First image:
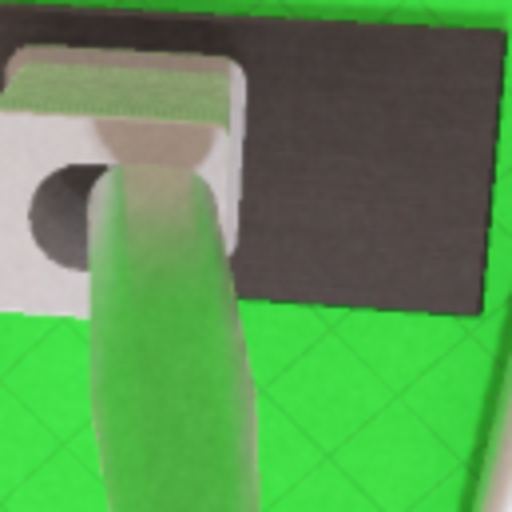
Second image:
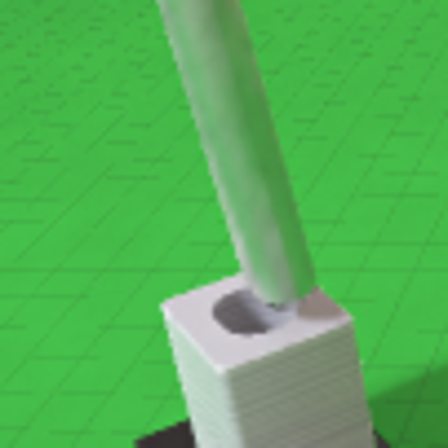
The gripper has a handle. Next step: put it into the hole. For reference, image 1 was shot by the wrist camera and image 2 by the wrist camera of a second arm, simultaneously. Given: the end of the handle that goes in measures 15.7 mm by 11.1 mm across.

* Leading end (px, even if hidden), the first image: (151, 196)
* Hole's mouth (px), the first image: (101, 219)
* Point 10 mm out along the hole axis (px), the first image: (94, 240)
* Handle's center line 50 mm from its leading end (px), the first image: (170, 374)
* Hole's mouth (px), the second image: (254, 309)
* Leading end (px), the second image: (285, 296)
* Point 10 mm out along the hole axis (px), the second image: (243, 262)
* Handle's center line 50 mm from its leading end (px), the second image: (213, 50)
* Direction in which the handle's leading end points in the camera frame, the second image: [0.16, 0.79, 0.59]
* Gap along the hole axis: 4.0 mm
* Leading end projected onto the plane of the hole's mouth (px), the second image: (289, 315)
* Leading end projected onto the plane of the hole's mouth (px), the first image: (153, 189)
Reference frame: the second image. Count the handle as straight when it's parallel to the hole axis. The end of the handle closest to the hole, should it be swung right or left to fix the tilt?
It should be swung left.
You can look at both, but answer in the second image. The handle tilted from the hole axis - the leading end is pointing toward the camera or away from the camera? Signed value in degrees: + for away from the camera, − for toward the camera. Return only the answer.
7
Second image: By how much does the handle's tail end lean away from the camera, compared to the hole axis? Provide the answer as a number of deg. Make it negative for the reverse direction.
-7
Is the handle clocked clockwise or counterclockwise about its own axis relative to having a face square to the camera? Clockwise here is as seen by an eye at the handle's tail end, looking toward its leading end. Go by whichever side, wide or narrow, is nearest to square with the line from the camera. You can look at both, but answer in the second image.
Counterclockwise
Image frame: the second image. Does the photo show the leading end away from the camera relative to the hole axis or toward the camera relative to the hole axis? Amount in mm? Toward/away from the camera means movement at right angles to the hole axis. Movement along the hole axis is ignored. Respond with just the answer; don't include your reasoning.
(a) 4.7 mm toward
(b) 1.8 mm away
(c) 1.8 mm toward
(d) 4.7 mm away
a
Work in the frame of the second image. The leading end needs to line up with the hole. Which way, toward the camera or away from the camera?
Away
